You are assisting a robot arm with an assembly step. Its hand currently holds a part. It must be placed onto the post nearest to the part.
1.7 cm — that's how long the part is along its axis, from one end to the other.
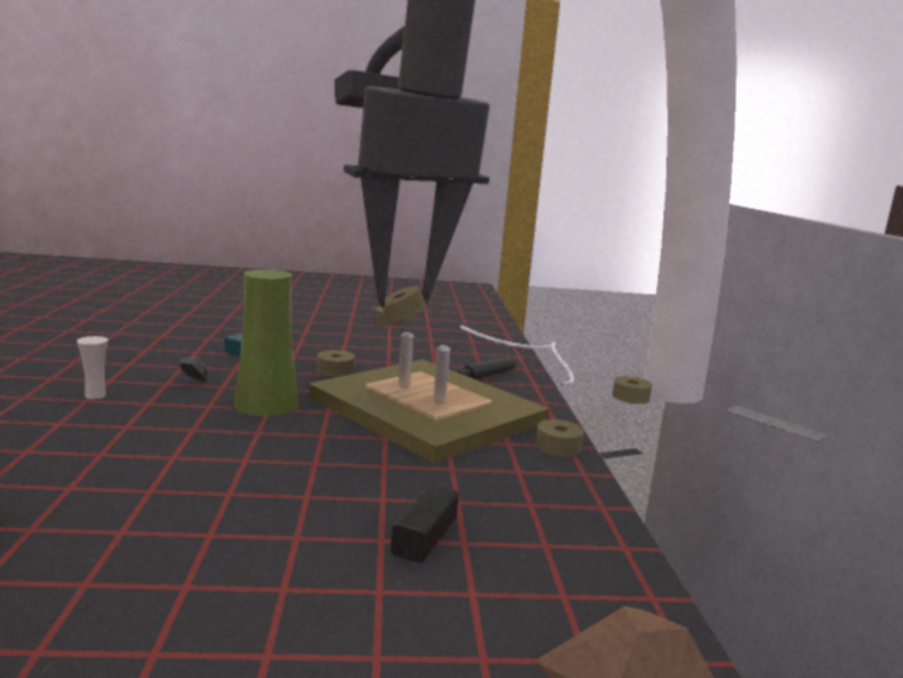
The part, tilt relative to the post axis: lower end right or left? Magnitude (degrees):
27° right
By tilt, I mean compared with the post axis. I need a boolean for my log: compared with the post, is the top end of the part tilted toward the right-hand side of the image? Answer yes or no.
no
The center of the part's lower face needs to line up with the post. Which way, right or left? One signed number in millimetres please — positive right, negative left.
2
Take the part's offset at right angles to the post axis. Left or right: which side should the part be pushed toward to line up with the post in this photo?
right
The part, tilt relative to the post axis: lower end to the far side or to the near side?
Far side
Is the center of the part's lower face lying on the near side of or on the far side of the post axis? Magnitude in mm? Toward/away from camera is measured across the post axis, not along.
Hard to tell from this view: somewhere between 3 mm to the near side and 17 mm to the far side. I'd look again from closer, or from another side.
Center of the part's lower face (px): [406, 312]
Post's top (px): [407, 333]
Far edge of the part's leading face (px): [406, 306]
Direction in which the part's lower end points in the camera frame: [0.38, 0.87, 0.31]
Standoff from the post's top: 19 mm
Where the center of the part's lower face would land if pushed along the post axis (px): [405, 333]
